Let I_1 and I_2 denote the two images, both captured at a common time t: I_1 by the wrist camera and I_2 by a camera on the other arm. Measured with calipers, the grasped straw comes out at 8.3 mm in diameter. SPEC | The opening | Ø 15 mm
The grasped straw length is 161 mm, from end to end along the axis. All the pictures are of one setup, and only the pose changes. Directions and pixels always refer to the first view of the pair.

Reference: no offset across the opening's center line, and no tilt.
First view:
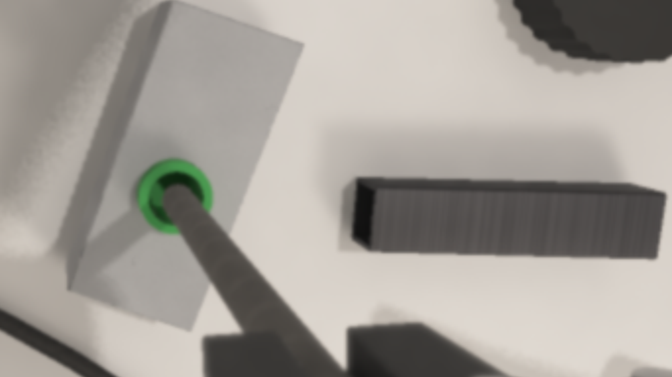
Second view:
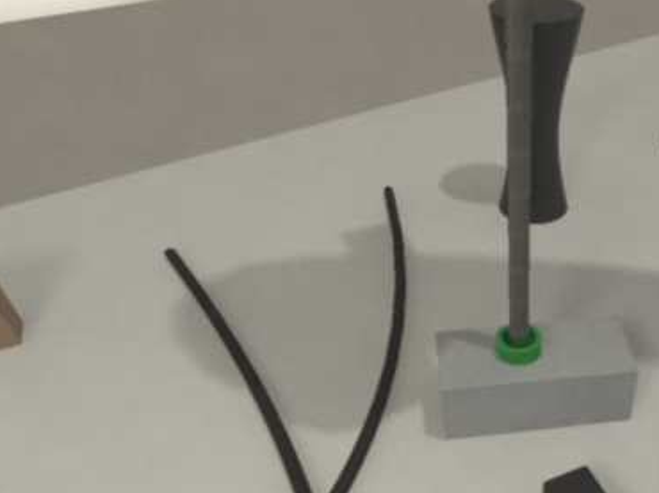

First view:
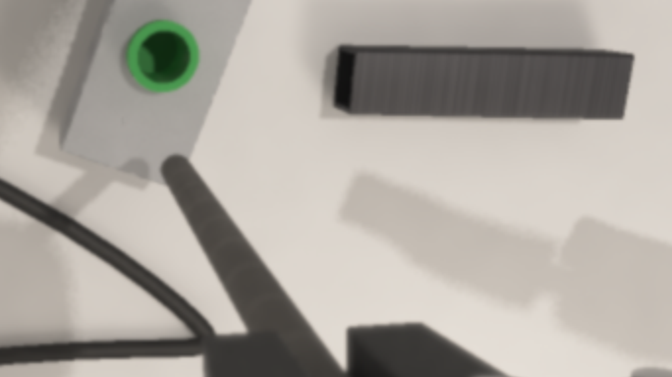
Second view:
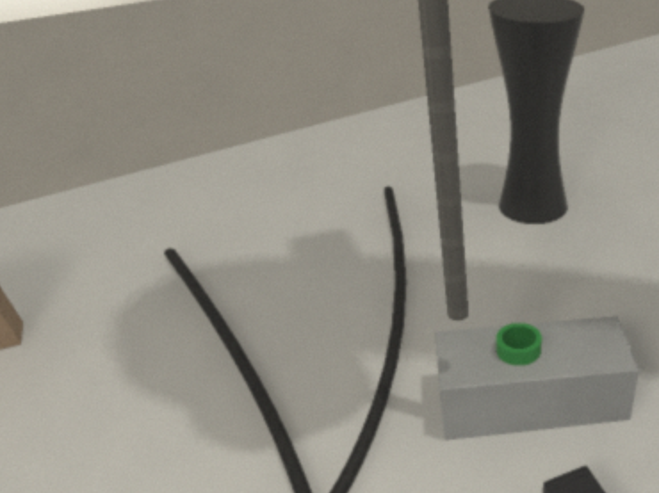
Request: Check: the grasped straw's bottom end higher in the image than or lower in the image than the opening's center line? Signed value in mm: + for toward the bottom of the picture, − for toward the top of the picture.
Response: 27.5
